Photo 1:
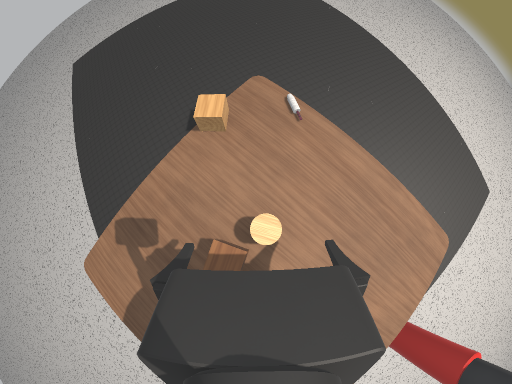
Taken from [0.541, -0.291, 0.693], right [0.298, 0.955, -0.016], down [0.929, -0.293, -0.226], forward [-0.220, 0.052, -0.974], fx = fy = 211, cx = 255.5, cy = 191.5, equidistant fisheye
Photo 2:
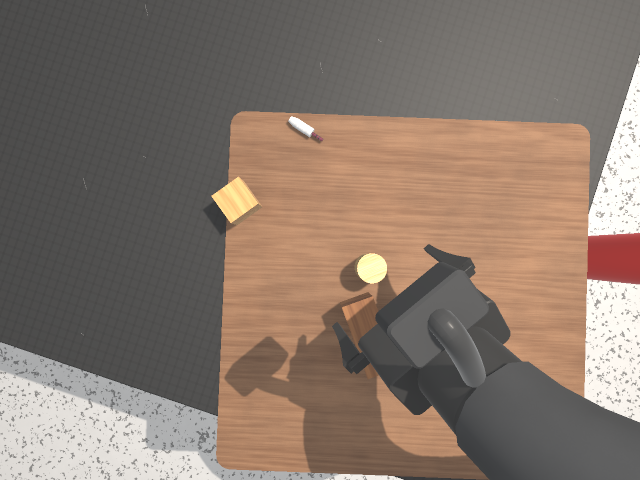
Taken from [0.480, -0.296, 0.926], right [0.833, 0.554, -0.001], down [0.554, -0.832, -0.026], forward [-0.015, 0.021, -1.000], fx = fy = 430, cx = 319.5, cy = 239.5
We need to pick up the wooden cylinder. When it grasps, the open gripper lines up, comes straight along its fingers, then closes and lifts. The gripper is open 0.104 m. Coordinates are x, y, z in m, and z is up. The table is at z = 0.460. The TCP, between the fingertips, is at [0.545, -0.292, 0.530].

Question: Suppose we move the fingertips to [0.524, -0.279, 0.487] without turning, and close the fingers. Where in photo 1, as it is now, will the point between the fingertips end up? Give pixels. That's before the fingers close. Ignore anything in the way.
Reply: [265, 220]

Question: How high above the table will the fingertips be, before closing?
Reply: 0.027 m

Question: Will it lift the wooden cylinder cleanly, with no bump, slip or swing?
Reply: Yes.

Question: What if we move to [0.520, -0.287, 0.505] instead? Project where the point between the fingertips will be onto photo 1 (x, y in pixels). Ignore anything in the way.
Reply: [256, 217]

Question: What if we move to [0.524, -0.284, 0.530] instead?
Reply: [262, 216]

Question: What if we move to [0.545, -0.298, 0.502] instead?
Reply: [252, 246]

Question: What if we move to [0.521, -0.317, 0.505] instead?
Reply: [225, 227]
